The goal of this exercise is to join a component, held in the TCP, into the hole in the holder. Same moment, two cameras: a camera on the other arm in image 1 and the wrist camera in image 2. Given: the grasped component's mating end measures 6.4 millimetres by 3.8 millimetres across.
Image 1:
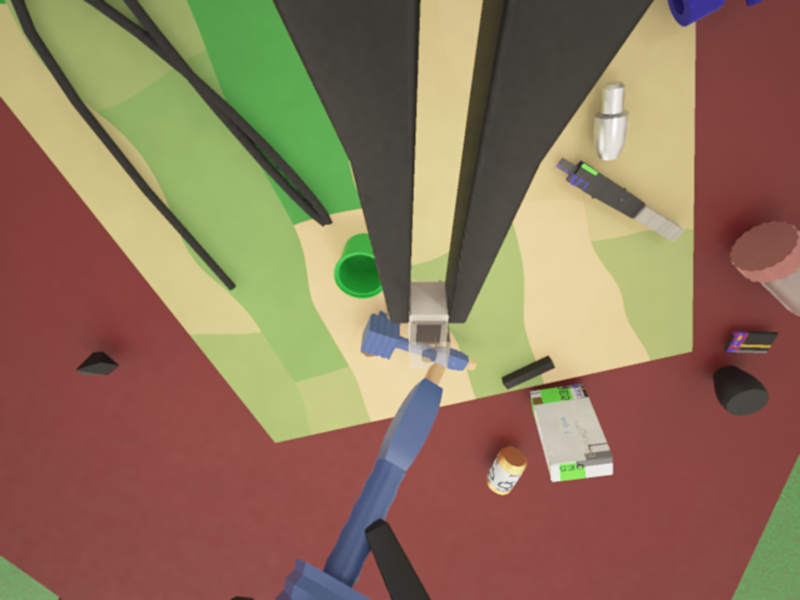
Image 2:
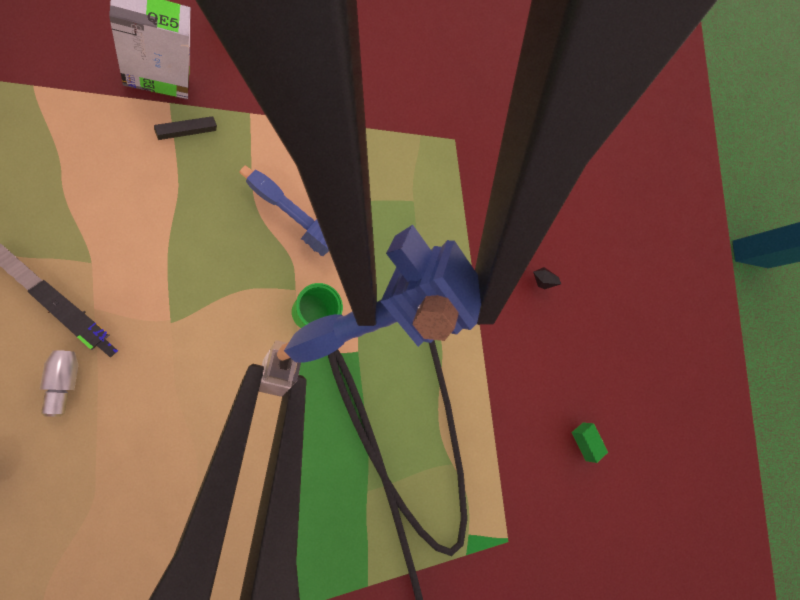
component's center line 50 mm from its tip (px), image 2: (390, 310)
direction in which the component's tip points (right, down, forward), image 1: [0.43, -0.74, 0.52]
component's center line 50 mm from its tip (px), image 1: (351, 550)

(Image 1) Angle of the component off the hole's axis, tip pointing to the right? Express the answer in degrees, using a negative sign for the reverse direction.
26

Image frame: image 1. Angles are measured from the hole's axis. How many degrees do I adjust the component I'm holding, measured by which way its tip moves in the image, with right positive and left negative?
-26°
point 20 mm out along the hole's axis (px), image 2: (300, 342)
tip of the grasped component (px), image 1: (437, 368)

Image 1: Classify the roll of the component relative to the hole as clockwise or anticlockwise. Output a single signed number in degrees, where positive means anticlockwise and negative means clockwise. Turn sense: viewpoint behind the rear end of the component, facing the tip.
-20
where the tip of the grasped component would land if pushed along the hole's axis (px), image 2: (281, 355)
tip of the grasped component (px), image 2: (282, 352)
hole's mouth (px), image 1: (429, 356)

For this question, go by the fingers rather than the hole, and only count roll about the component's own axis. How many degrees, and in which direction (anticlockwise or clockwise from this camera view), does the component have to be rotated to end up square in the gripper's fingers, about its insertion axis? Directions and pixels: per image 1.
26°, anticlockwise

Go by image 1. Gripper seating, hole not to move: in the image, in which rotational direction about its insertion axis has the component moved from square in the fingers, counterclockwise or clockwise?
Clockwise
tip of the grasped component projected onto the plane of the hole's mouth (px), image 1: (436, 359)

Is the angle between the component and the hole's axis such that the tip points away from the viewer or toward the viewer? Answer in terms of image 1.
toward

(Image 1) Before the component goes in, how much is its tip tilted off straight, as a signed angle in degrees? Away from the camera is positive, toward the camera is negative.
-3°
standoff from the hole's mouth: 2.9 mm

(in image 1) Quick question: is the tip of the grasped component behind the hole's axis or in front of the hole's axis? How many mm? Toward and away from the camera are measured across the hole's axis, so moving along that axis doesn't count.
behind, 1.8 mm

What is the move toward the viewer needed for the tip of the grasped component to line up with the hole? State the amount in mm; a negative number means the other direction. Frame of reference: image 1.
1.8
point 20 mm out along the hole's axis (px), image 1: (432, 422)

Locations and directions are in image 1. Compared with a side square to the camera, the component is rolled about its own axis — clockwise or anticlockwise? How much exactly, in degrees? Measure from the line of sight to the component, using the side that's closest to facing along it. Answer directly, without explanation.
clockwise, 11°
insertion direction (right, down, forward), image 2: [-0.43, 0.41, 0.81]
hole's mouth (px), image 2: (286, 360)
